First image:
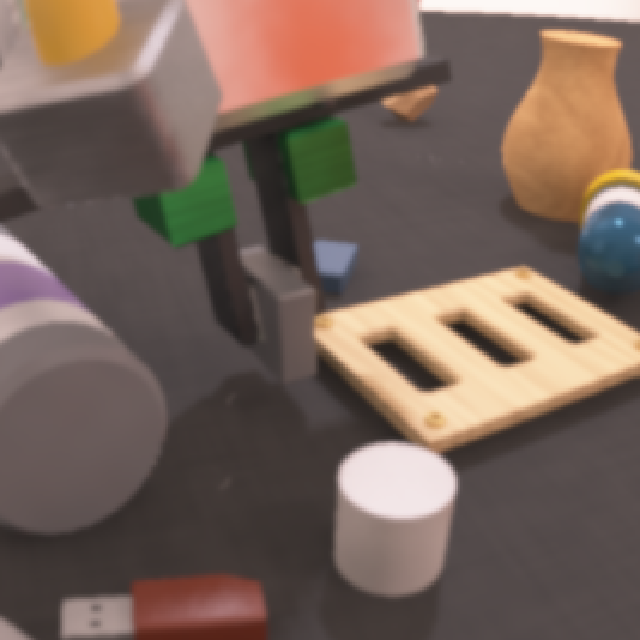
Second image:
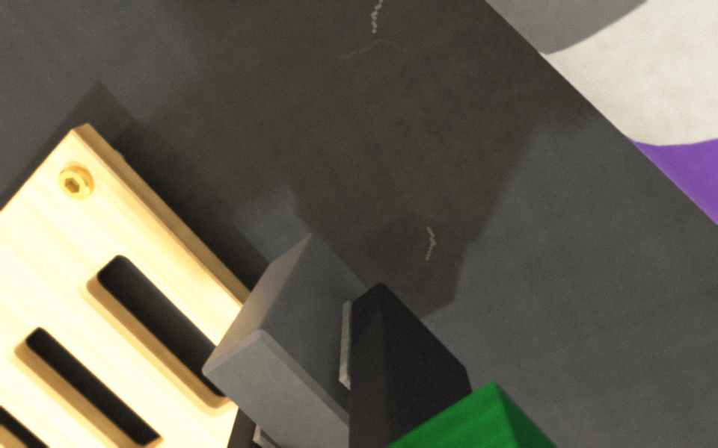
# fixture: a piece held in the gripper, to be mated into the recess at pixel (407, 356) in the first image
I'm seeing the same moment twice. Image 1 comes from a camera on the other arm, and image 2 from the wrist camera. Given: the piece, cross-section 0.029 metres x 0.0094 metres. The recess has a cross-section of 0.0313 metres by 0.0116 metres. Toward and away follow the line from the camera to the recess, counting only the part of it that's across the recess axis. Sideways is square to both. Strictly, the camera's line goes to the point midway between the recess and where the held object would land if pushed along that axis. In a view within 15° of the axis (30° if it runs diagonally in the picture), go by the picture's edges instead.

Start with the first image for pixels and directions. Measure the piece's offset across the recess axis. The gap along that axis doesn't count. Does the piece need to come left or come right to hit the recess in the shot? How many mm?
Right, 33.7 mm
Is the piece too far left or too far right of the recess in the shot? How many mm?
Left, 33.7 mm
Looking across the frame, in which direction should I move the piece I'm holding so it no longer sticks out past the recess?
To the right.
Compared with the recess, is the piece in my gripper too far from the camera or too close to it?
It's too close to the camera.
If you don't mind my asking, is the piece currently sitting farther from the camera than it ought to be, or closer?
closer
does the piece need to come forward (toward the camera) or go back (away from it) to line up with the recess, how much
back, 4.4 mm
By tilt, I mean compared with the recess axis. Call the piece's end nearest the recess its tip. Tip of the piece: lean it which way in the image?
Left
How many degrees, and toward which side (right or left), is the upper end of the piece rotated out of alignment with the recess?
3° to the left
